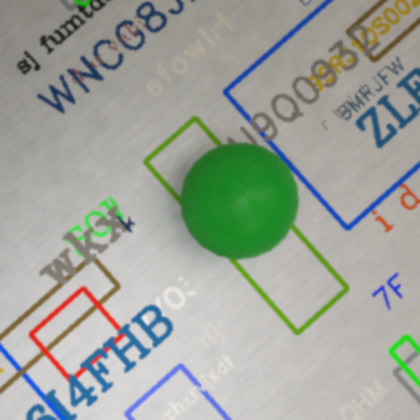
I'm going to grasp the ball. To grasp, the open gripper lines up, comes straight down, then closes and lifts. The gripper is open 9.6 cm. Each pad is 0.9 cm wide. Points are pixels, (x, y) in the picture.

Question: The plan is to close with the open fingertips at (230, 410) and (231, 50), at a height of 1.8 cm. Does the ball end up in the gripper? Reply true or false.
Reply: true
